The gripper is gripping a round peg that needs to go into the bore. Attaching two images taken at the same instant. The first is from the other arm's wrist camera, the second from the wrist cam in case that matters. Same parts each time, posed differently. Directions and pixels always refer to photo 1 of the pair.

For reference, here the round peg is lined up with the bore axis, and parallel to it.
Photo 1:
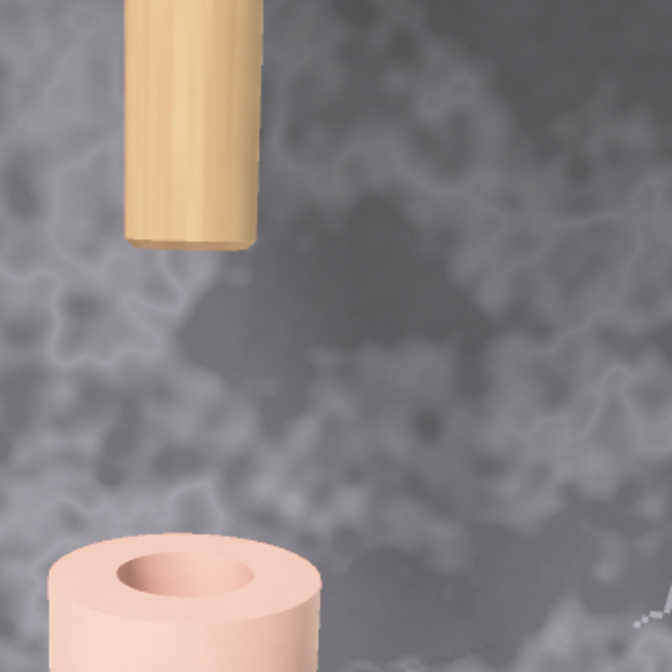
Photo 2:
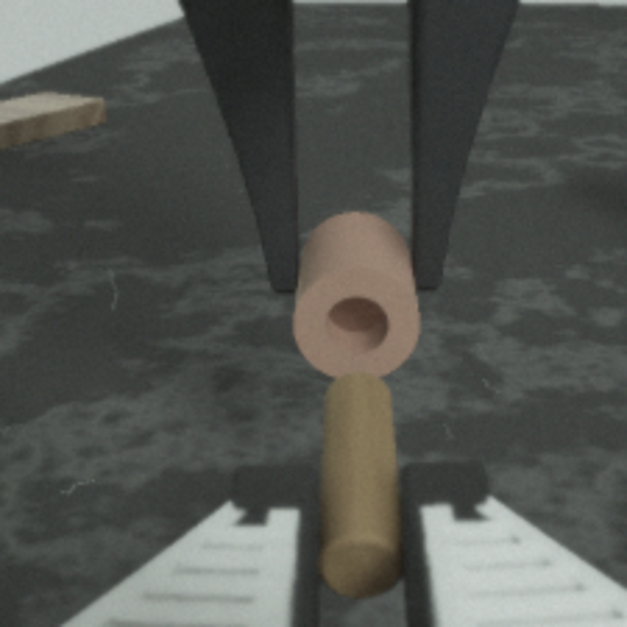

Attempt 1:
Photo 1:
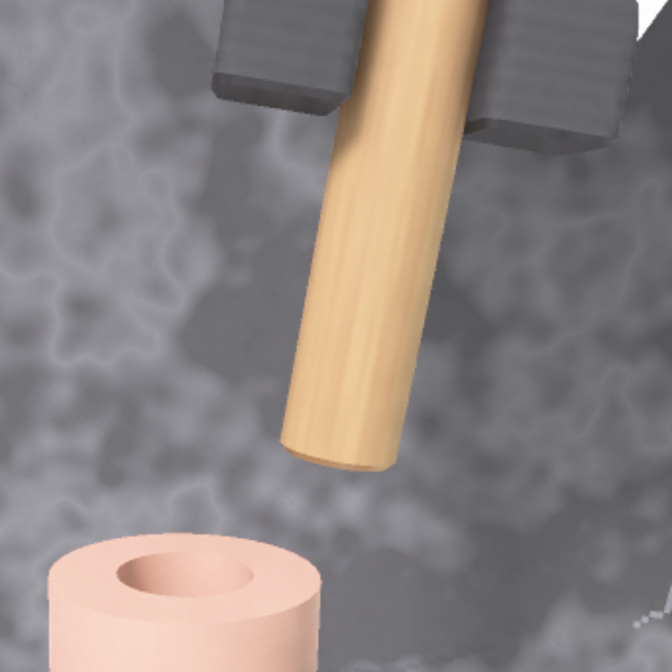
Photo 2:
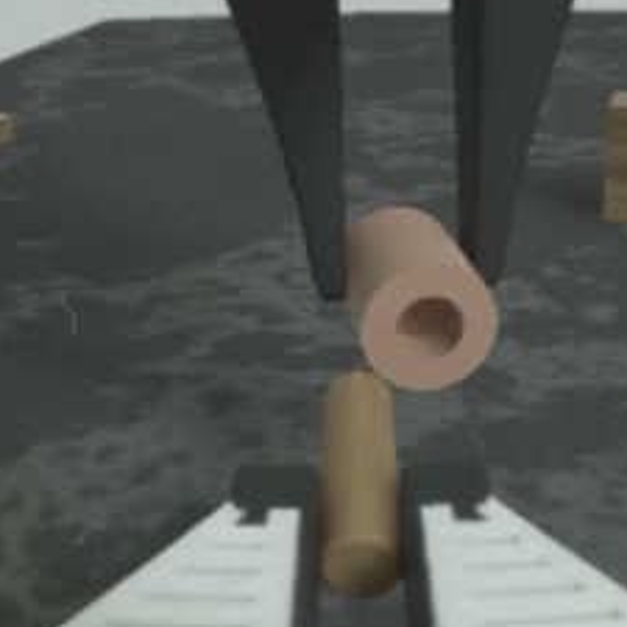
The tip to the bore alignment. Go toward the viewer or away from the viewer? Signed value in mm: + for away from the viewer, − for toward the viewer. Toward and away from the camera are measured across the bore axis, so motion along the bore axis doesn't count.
-6.3
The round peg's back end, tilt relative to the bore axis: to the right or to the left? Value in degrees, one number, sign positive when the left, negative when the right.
-8
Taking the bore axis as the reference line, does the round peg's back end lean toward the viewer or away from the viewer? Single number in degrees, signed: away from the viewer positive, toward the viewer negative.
1
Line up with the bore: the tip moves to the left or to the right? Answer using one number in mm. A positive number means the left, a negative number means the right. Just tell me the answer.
10.0

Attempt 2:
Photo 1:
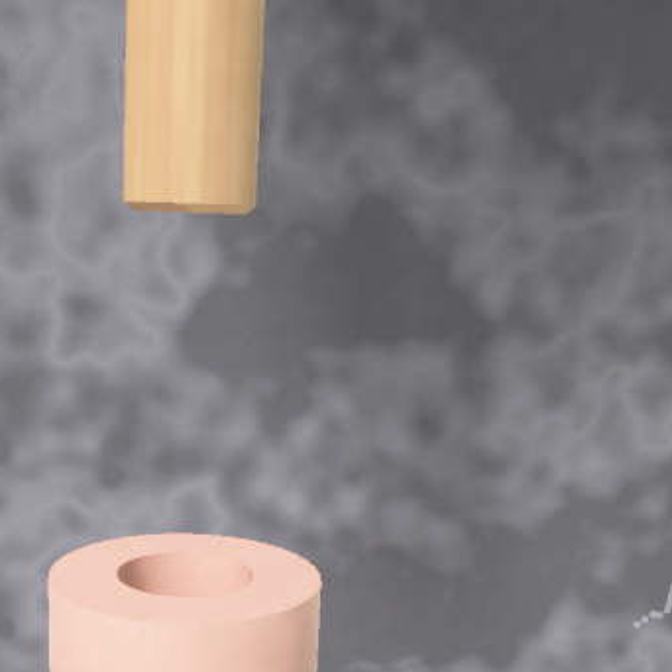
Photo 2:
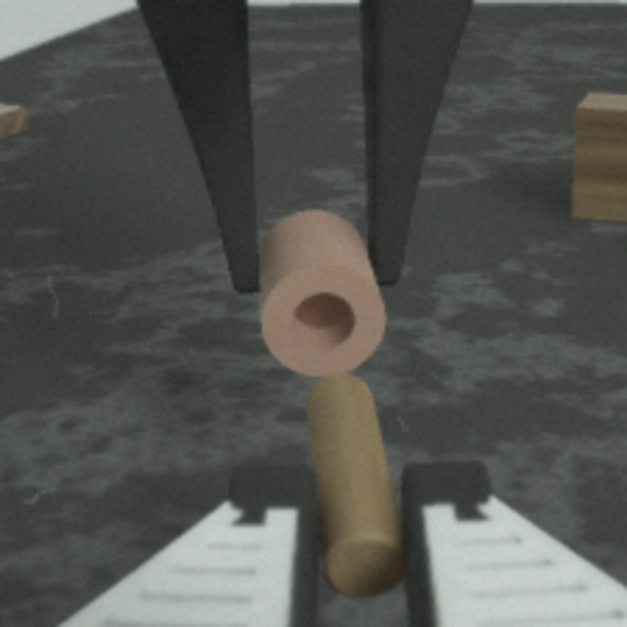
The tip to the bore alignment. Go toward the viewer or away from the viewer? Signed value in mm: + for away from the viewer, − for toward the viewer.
0.0
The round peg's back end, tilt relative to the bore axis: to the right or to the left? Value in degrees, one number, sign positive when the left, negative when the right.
-1
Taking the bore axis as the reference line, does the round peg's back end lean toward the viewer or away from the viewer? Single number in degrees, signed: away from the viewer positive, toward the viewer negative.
0
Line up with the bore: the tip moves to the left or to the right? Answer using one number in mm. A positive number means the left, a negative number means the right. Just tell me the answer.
-0.1
